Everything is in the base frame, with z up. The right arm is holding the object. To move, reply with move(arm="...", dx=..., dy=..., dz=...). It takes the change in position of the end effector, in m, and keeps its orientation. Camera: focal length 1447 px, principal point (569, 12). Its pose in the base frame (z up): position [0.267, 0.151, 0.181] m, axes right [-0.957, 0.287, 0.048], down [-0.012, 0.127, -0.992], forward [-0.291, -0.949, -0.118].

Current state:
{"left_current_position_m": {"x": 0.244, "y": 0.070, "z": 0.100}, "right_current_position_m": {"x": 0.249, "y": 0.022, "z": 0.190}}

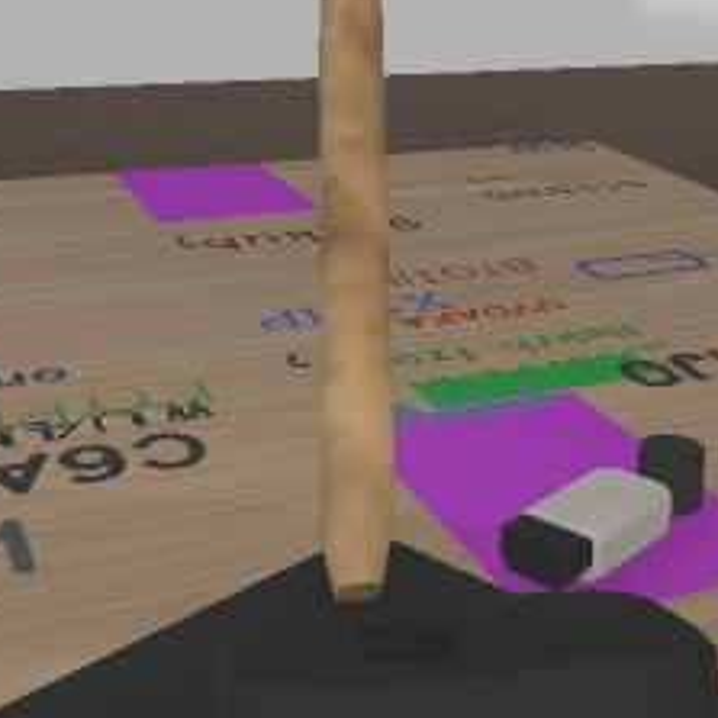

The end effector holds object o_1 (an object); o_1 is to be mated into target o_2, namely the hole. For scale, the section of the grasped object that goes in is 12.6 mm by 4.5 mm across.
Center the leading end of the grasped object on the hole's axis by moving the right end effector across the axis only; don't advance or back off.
move(arm="right", dx=-0.003, dy=0.000, dz=0.000)
